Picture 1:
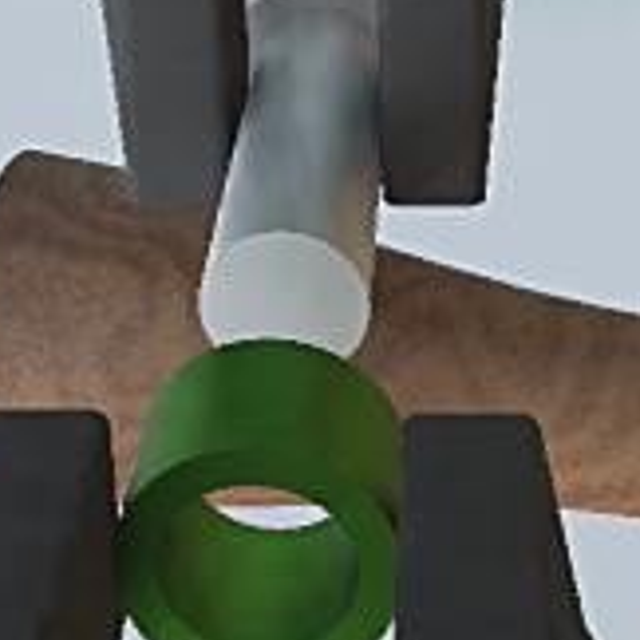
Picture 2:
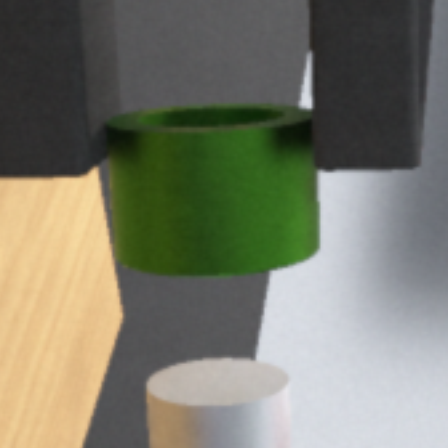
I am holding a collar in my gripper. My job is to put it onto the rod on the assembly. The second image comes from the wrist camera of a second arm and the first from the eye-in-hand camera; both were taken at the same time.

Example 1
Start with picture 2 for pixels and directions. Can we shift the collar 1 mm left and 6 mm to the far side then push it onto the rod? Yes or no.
No. That move goes the wrong way. Shift the collar 1 mm left and 6 mm to the near side. Then slide it straight on.
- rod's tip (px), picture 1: (283, 306)
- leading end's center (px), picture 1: (274, 451)
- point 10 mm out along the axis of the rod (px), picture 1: (272, 371)
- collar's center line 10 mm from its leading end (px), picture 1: (263, 529)
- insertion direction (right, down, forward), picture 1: [0.07, -0.35, 0.93]
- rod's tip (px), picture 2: (218, 381)
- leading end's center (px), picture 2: (218, 251)
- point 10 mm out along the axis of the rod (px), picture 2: (214, 291)
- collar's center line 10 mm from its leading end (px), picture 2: (213, 162)
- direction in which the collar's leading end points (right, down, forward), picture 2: [0.03, 0.97, 0.22]
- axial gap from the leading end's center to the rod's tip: 13 mm
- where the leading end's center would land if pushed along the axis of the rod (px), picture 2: (222, 363)
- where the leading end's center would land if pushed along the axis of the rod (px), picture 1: (288, 362)
